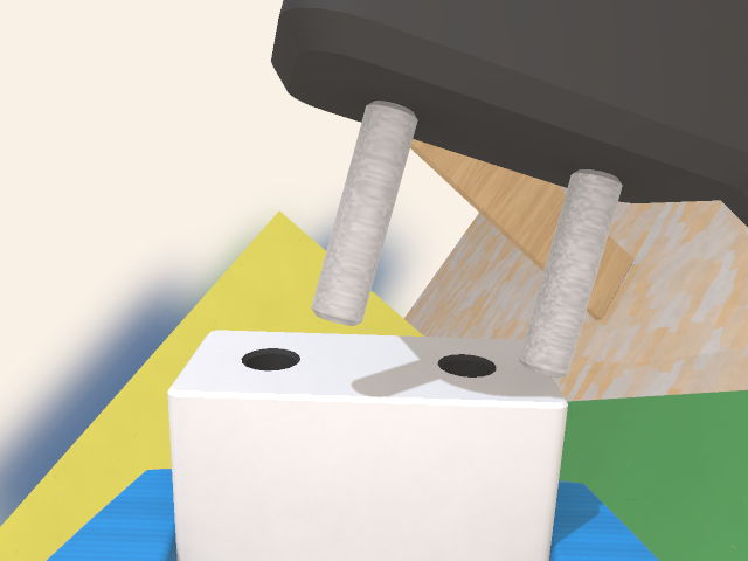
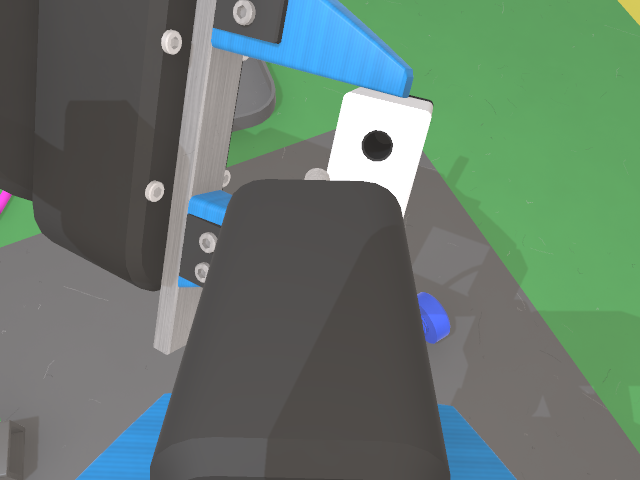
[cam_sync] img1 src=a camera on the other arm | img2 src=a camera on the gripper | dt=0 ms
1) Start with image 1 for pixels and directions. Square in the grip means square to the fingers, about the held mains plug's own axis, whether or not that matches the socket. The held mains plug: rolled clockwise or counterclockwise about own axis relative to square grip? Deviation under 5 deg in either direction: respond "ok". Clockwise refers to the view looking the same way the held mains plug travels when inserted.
ok
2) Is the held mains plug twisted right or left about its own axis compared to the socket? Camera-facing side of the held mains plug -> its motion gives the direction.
right
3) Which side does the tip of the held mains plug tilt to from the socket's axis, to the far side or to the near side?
near side
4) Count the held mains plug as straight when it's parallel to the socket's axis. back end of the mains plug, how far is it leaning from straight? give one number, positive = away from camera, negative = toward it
+14.3°
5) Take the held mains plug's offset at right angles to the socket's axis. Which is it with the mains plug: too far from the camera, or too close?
Too close to the camera, 6.6 mm.
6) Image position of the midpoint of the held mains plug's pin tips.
(442, 347)
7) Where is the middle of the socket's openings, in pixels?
(369, 362)
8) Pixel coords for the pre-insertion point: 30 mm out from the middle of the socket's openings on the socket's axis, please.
(379, 33)
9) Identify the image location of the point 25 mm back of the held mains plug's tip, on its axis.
(522, 60)
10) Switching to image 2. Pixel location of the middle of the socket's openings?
(364, 195)
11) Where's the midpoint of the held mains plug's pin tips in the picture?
(316, 223)
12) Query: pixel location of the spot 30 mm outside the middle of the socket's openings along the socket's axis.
(336, 248)
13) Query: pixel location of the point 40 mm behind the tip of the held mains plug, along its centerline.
(308, 398)
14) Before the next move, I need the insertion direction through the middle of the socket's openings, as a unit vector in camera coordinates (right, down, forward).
[0.20, -0.31, 0.93]
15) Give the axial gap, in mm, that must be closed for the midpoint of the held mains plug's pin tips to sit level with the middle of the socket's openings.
4.5 mm
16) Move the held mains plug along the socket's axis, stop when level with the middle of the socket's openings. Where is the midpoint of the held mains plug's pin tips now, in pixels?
(321, 217)
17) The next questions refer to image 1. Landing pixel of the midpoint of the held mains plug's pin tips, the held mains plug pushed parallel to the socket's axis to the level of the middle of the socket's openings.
(438, 395)
